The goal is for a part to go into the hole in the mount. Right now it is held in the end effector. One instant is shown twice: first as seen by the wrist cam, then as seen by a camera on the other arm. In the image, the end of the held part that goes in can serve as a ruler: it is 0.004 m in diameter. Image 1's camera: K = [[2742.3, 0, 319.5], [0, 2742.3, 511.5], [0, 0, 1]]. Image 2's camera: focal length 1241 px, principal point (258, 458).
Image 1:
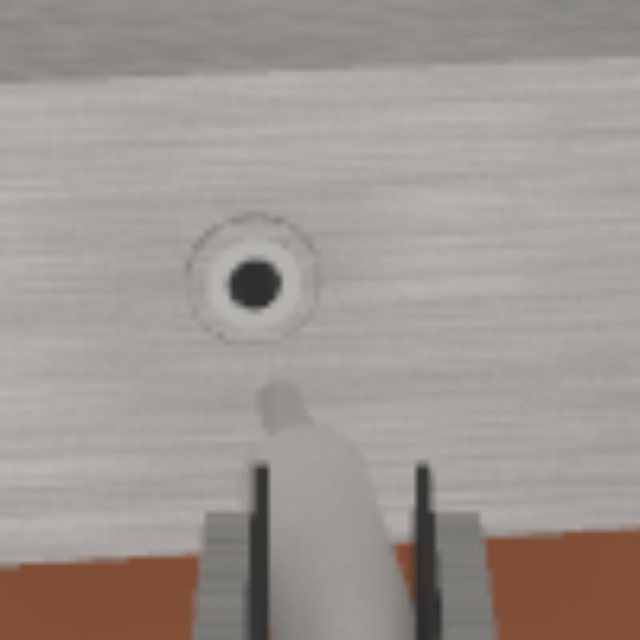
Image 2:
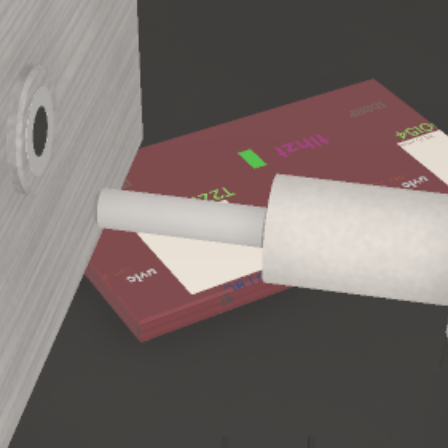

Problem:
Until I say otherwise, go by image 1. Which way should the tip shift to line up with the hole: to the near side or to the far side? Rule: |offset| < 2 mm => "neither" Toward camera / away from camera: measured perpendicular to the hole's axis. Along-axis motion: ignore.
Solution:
Near side
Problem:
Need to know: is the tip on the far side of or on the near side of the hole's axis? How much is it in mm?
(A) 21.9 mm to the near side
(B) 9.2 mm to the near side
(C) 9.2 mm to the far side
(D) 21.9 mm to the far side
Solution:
C
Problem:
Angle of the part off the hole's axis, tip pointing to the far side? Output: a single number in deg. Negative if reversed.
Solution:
0
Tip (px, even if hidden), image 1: (279, 397)
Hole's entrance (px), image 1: (254, 284)
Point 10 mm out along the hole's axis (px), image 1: (266, 327)
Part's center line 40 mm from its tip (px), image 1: (338, 609)
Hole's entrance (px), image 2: (40, 131)
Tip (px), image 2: (96, 207)
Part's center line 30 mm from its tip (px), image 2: (389, 243)
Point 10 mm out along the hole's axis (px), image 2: (141, 143)
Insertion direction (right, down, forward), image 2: [-0.99, -0.14, 0.10]
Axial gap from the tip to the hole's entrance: 4.5 mm
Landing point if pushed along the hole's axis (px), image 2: (53, 201)
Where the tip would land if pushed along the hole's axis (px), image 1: (273, 377)
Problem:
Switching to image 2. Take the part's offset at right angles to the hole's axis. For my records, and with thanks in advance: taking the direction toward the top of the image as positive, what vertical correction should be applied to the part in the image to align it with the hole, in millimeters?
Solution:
+6.6 mm
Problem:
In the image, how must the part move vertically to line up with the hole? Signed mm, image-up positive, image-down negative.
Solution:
+6.6 mm
